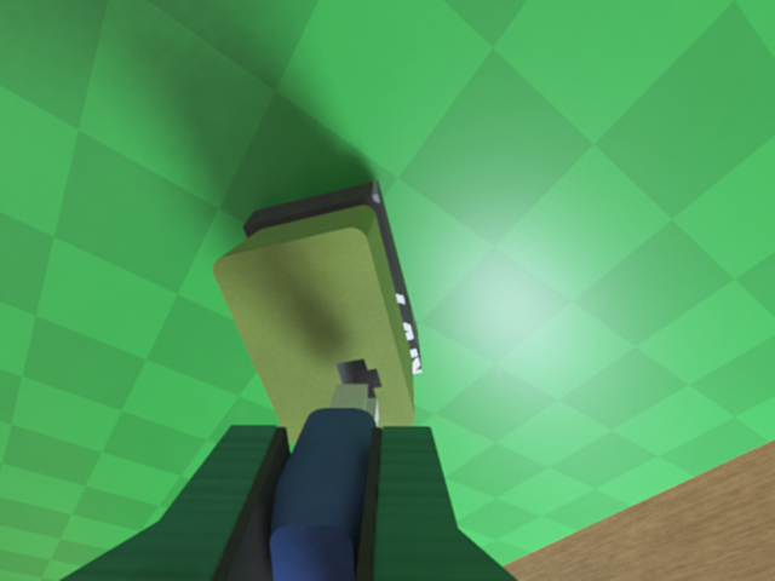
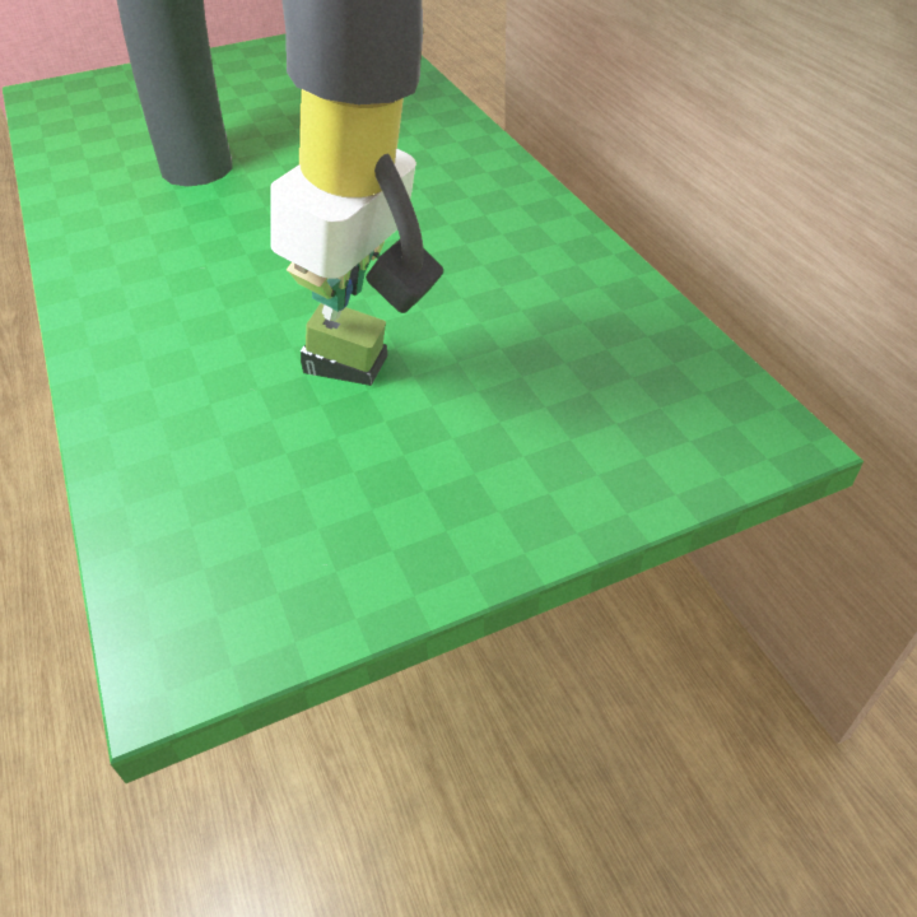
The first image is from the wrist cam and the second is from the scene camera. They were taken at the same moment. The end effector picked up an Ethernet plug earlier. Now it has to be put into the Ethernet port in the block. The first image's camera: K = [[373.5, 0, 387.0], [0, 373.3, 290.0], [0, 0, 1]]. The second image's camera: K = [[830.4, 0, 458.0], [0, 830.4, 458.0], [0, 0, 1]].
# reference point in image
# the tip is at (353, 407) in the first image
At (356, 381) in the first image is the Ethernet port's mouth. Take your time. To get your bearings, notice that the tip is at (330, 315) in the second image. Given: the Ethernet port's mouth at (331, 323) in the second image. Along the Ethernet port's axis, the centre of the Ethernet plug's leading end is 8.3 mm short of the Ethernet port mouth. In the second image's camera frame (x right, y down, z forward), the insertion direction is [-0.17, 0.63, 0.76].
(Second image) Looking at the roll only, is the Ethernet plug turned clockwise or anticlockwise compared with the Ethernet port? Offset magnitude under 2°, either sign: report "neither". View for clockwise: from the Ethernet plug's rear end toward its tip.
clockwise

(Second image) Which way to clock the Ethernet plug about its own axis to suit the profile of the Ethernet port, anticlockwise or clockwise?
anticlockwise

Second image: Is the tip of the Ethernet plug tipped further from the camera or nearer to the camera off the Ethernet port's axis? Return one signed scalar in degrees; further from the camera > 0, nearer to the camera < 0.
6

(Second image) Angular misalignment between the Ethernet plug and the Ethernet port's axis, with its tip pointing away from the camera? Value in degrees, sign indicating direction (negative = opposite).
6
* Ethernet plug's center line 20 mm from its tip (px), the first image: (338, 470)
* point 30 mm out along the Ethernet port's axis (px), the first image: (335, 492)
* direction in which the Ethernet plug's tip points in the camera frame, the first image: [0.04, -0.23, 0.97]
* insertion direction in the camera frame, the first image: [0.04, -0.39, 0.92]
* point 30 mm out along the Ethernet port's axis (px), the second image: (333, 292)
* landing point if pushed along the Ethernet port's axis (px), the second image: (330, 323)
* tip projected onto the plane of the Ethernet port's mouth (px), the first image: (357, 384)

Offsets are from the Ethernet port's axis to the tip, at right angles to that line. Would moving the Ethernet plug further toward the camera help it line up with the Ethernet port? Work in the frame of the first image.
Yes

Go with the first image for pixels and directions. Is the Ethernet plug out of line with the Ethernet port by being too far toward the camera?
No
